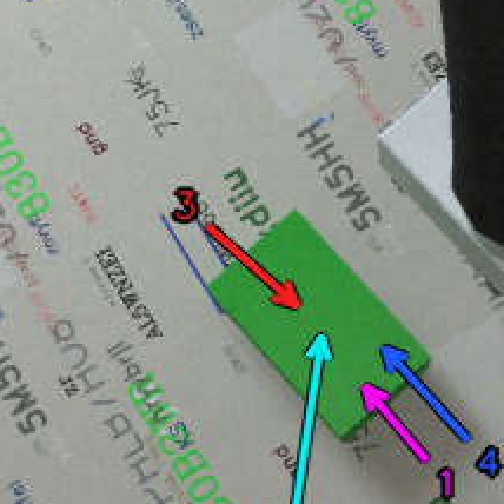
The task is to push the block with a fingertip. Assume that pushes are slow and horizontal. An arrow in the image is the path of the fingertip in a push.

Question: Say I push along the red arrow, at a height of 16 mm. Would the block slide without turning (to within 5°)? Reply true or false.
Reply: true
